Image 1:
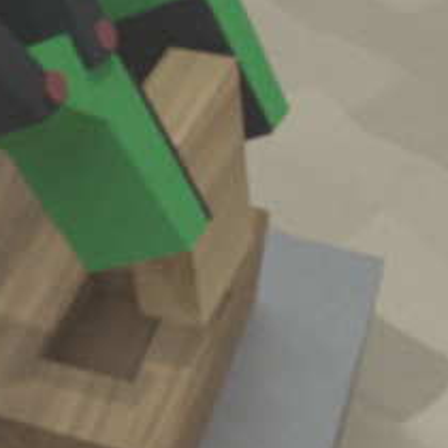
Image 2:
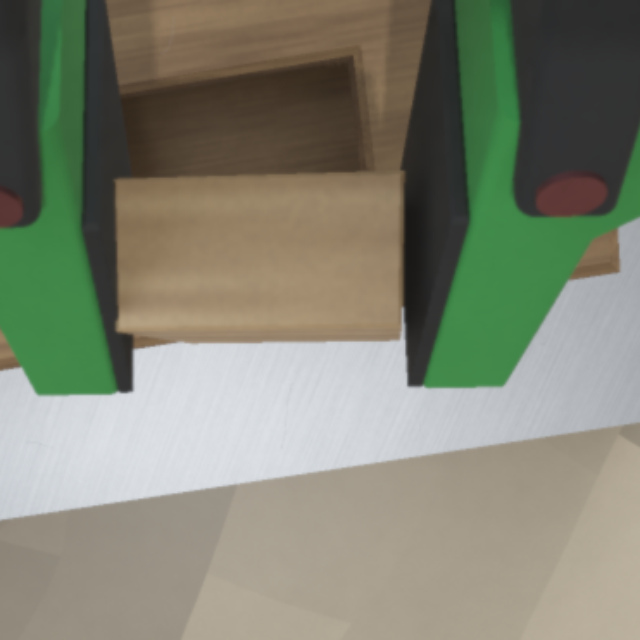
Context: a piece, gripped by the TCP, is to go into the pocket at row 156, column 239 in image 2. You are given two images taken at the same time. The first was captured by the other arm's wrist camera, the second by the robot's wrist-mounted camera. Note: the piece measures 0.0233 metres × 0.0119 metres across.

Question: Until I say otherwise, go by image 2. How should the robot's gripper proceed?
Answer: Tilt the piece's back end 7 degrees to the right and 9 degrees toward the bottom of the picture, pivoting on its tip. Turn it 8 degrees anticlockwise, as seen from its back end. Shift the piece 6.0 mm to the left and 13.6 mm toward the top of the picture. Then guide it straight in.
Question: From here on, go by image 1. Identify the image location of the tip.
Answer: (198, 277)
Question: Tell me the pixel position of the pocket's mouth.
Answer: (112, 316)
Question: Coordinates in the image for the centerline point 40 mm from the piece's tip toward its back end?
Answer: (174, 97)
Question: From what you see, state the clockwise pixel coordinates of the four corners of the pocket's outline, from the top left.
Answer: (92, 257), (178, 279), (133, 380), (41, 355)
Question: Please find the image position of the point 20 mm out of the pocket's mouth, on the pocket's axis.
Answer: (117, 232)
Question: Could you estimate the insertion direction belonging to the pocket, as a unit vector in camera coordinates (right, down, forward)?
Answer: [-0.05, 0.75, 0.67]
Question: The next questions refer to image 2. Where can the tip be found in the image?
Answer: (294, 287)
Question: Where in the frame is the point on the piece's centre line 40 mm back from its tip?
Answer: (257, 253)
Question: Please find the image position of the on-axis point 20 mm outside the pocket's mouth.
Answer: (240, 155)
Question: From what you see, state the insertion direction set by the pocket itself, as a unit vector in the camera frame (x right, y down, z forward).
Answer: [0.00, -0.34, 0.94]
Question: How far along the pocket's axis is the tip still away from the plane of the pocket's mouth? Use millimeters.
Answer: 10.9 mm
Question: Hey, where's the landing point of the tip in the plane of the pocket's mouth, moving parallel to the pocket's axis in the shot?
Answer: (290, 279)
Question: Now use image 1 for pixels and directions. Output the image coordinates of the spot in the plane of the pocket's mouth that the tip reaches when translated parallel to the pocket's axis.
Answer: (193, 322)
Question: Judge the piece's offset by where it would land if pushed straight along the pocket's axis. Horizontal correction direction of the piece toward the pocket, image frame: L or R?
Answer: L
